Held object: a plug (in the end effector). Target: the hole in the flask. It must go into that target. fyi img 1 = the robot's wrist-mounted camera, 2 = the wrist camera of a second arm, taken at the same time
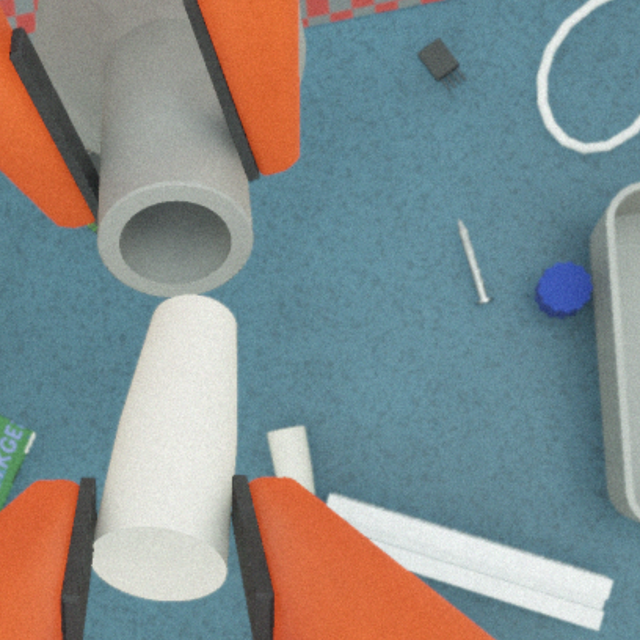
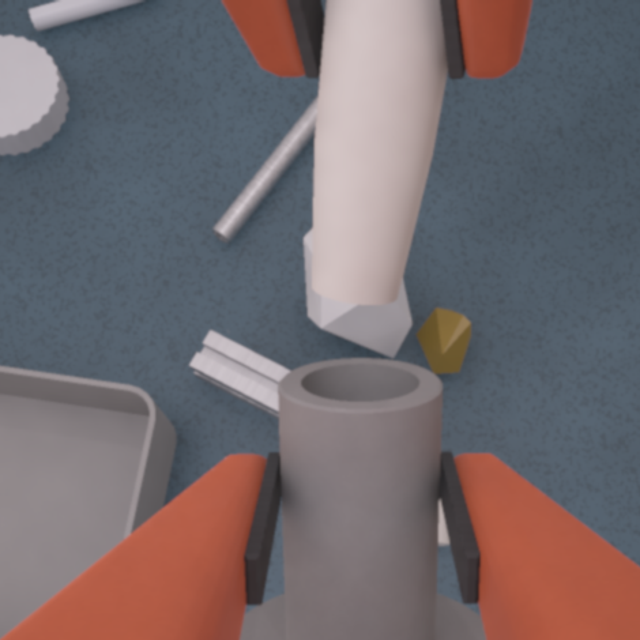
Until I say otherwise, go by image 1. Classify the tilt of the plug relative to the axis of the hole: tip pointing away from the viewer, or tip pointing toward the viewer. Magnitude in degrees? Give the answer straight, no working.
away, 1°
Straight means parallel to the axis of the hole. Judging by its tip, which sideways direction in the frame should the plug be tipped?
Left
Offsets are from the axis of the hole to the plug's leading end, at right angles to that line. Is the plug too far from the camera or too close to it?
Too far from the camera, by 5.1 mm.
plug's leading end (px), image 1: [194, 325]
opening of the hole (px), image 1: [175, 244]
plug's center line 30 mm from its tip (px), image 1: [167, 501]
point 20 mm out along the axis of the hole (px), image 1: [178, 348]
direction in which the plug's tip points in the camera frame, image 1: [0.13, -0.76, 0.64]
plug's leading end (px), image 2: [354, 291]
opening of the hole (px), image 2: [360, 381]
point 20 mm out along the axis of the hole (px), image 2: [360, 234]
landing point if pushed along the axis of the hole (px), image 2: [355, 369]
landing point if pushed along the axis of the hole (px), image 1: [191, 269]
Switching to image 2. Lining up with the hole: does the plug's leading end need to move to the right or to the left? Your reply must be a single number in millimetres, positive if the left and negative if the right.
-0.7
